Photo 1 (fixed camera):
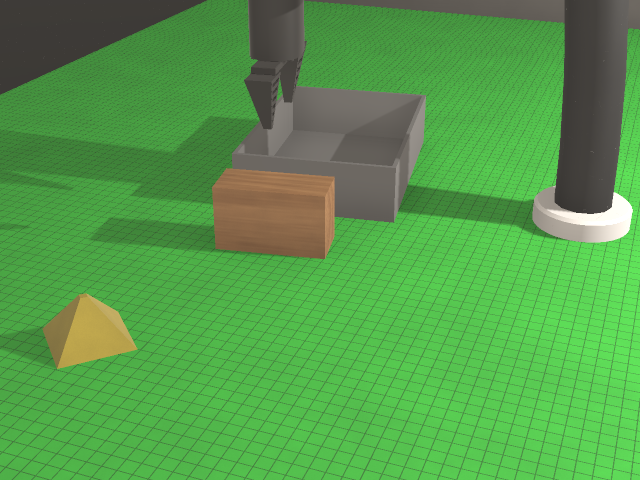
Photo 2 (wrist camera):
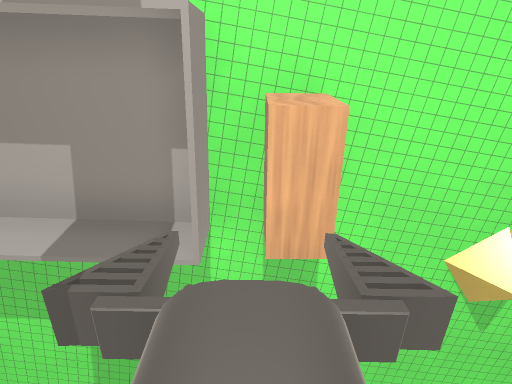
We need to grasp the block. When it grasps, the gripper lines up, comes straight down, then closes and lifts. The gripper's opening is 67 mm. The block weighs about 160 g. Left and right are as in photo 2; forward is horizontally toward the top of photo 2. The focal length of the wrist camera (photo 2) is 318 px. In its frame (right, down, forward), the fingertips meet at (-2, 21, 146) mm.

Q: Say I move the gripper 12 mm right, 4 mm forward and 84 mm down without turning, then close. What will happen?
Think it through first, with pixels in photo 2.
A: Open fingertips: (222, 168) and (318, 170)
Their height above the table: 27 mm
Way in: a finger hits the block at (327, 193).
Answer: A finger hits the block on the way in.
